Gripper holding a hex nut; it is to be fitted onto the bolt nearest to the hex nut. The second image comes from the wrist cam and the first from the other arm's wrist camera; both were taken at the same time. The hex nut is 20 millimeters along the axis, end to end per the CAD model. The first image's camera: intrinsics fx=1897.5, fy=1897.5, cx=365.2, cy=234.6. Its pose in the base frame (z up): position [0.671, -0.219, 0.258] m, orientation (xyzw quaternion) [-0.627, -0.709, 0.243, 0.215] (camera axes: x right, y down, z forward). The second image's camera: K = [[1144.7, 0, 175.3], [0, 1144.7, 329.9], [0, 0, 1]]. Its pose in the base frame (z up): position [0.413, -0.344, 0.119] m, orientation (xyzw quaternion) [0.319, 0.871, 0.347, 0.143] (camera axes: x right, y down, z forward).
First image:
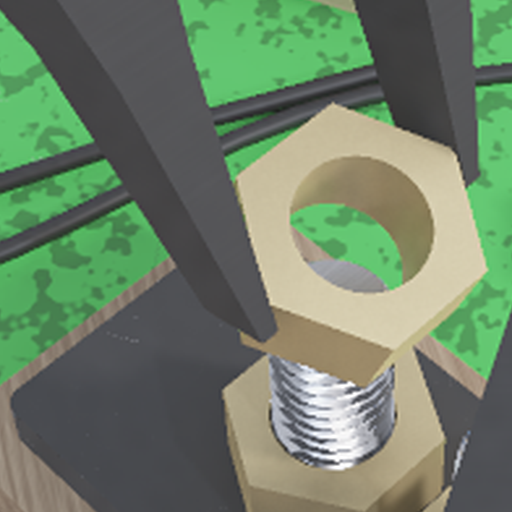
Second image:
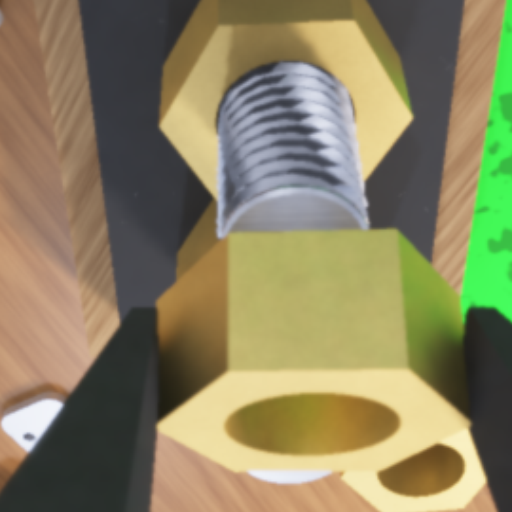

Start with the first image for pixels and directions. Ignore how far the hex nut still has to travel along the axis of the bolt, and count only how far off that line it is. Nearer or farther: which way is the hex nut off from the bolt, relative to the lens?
Farther
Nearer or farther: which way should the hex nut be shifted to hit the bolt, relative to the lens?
Nearer
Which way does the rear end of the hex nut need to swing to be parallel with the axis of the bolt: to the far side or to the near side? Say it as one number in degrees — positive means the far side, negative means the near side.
15
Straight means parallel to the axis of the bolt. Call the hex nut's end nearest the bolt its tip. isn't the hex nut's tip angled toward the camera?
no
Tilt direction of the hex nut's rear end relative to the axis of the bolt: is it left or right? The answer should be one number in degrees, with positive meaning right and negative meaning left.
13
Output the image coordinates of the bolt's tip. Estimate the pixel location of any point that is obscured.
(330, 308)
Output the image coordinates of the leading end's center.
(334, 268)
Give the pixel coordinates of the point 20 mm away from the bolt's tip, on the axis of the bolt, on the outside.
(328, 240)
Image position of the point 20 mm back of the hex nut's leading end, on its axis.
(362, 224)
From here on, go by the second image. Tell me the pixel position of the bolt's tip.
(294, 250)
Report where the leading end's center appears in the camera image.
(306, 296)
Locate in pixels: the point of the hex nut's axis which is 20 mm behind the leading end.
(311, 423)
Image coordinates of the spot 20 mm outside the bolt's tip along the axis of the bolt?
(301, 341)
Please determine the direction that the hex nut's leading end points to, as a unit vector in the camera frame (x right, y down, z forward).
[0.02, -0.90, 0.44]
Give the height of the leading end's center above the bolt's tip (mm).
10.6 mm
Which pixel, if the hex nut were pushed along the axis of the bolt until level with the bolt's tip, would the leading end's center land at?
(303, 249)
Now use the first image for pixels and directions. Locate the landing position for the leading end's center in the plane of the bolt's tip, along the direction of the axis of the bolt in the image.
(335, 304)
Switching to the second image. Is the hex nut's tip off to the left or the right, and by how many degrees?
The right, 2°
